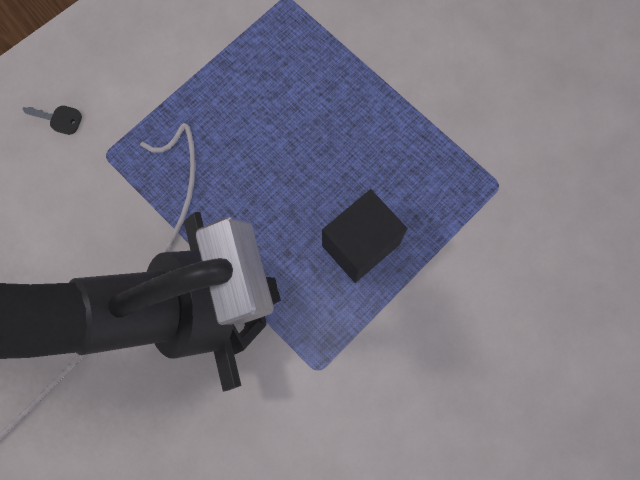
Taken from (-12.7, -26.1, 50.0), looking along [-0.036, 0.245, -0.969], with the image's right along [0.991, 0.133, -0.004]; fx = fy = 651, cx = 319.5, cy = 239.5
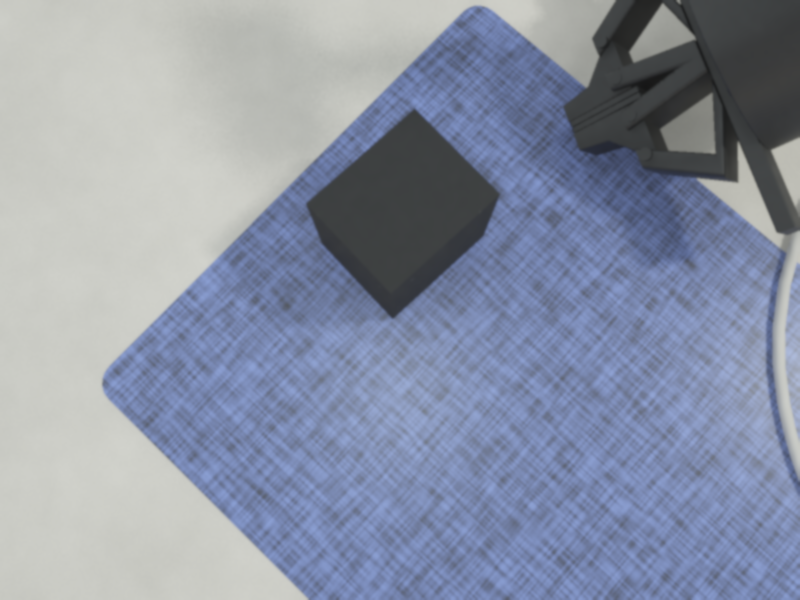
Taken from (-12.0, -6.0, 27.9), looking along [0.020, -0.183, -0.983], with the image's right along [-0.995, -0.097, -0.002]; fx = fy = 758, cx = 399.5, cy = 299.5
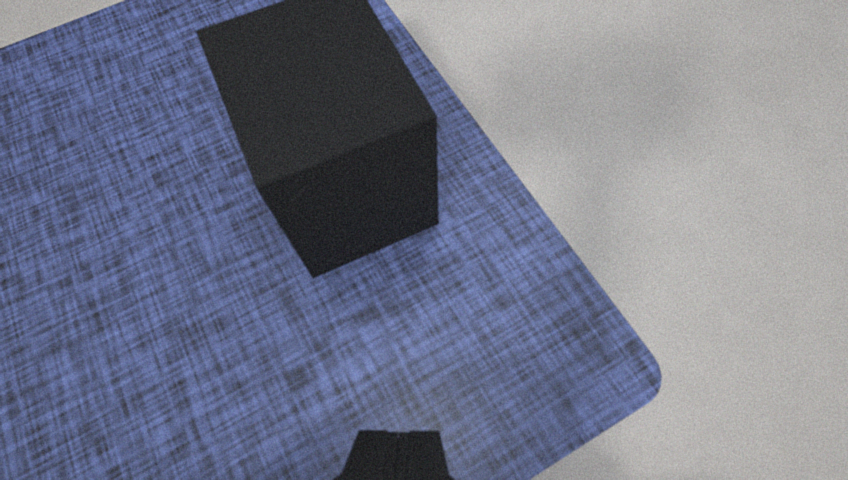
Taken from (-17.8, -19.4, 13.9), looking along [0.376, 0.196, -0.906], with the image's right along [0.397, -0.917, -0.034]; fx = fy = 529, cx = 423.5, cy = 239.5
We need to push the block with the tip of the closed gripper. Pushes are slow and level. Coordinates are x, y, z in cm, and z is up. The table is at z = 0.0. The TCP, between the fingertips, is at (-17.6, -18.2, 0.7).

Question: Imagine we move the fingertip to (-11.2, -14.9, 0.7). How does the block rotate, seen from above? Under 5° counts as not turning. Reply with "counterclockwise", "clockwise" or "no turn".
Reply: counterclockwise
